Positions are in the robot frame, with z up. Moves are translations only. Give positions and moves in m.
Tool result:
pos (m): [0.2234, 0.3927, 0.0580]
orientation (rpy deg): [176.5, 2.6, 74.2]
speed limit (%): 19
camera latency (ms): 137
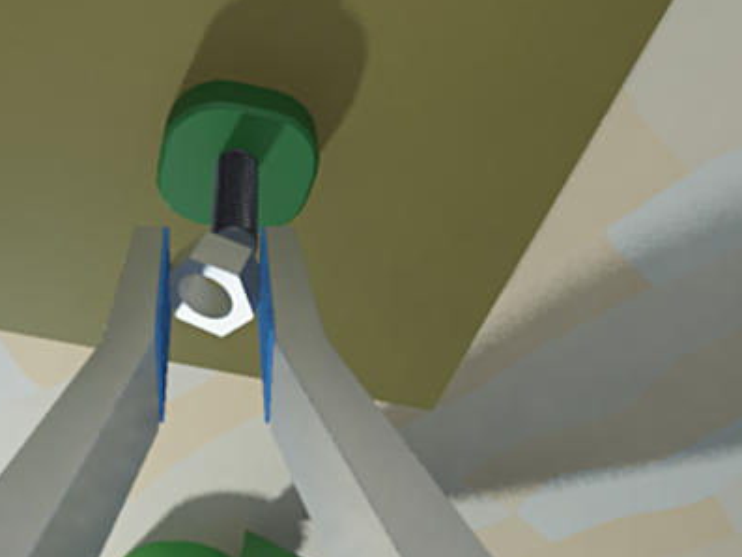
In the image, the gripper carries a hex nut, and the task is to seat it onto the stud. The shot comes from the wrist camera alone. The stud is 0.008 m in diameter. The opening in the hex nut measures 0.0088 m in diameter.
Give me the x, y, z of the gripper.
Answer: [0.2234, 0.3927, 0.0580]
